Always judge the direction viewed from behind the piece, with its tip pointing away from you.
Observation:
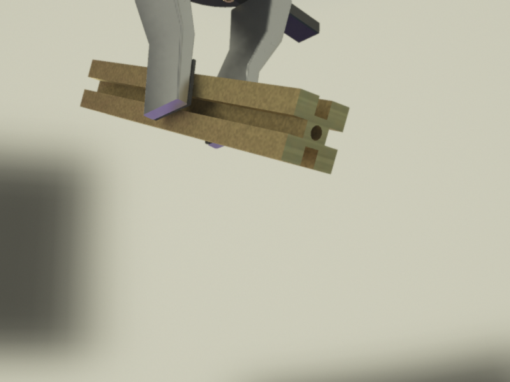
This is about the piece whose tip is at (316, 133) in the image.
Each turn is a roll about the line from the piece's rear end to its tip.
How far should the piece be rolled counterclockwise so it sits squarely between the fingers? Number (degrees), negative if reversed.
7
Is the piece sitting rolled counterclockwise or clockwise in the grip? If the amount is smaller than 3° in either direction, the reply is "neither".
clockwise
